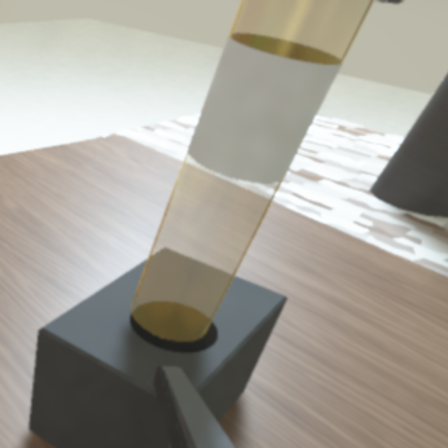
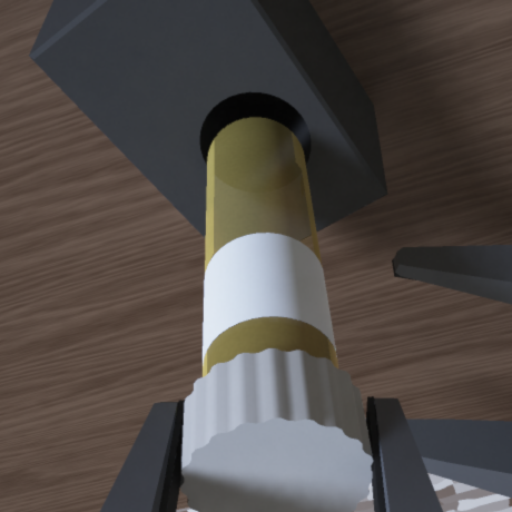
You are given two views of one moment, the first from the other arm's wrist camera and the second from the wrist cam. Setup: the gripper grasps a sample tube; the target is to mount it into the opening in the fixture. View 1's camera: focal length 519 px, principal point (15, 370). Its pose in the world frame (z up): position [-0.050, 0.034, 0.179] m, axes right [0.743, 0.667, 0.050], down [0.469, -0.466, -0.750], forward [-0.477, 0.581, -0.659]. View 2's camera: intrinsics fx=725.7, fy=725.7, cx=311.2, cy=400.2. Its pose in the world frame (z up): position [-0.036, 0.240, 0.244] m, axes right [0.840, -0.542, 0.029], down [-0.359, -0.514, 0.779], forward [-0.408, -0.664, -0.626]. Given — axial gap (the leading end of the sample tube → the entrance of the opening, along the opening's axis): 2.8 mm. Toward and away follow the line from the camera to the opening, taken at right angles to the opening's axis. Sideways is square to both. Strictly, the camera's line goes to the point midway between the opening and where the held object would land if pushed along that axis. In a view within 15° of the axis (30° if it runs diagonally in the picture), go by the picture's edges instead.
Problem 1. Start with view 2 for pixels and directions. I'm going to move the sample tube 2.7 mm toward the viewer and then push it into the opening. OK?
Not yet. Tilt the sample tube's back end 3° to the left and 5° away from the viewer, pivoting on its tip. Then make that move, and slide it straight in.
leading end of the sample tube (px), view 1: (167, 318)
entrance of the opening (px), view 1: (173, 325)
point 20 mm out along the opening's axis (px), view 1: (191, 267)
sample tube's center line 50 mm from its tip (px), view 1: (240, 149)
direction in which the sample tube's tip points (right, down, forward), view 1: [-0.14, 0.72, 0.68]
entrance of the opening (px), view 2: (255, 145)
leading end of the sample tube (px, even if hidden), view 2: (256, 162)
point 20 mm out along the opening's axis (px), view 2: (254, 196)
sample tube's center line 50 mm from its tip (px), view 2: (265, 293)
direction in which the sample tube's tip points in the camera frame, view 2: [-0.09, -0.72, 0.68]
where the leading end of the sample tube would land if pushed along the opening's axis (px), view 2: (256, 155)
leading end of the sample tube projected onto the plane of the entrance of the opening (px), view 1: (165, 326)
